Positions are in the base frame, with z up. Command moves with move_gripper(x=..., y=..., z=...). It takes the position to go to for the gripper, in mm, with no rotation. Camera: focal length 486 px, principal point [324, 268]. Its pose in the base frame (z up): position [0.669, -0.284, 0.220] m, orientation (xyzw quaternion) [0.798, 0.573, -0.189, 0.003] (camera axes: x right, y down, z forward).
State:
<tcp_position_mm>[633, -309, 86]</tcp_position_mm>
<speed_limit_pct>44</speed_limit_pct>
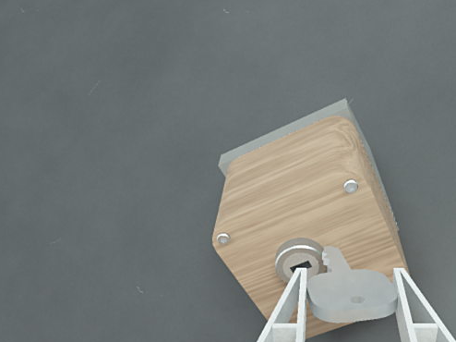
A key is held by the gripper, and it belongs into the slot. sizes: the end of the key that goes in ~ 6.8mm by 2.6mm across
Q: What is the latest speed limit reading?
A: 44%

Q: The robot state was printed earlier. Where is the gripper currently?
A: [633, -309, 86]

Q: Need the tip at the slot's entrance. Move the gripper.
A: move_gripper(x=634, y=-321, z=82)
